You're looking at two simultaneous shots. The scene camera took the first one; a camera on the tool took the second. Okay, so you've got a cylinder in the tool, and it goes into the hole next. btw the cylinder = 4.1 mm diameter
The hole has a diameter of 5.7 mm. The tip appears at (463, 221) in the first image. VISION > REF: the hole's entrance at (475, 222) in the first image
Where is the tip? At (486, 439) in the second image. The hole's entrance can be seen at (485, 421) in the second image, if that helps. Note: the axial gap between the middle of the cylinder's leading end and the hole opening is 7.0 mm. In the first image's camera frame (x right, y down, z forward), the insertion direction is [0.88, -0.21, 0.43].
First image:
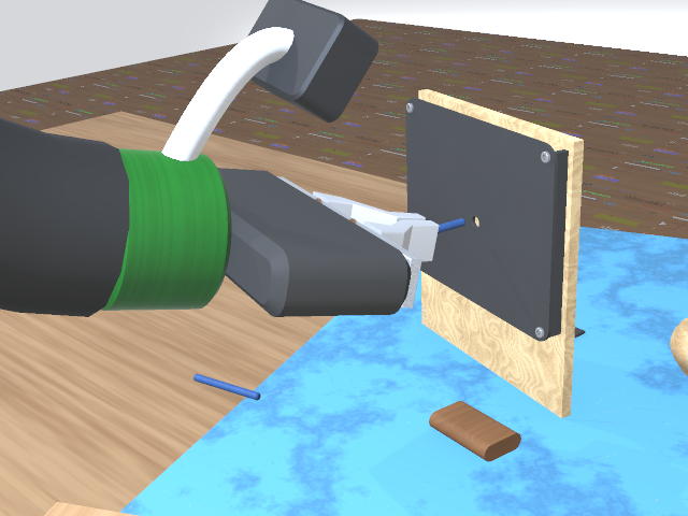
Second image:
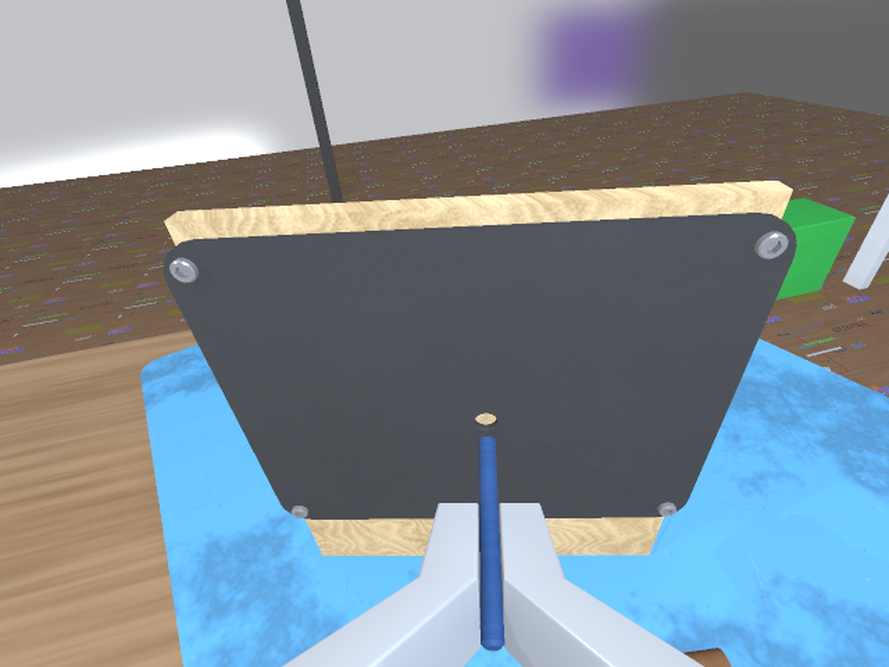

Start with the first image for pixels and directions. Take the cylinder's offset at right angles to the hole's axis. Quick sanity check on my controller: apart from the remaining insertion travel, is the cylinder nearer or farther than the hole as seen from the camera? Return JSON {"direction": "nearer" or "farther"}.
{"direction": "nearer"}

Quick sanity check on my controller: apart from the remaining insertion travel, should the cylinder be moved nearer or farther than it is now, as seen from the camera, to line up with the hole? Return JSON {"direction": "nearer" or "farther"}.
{"direction": "farther"}

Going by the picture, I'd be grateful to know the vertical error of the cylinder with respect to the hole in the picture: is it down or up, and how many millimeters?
Up, 1.4 mm

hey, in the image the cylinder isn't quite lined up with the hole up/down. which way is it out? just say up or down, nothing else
up
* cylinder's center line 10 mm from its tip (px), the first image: (446, 226)
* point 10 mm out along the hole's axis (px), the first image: (458, 226)
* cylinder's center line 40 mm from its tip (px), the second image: (492, 628)
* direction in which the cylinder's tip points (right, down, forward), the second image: [0.03, -0.64, 0.77]
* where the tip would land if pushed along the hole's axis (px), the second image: (486, 417)
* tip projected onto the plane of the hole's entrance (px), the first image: (475, 219)
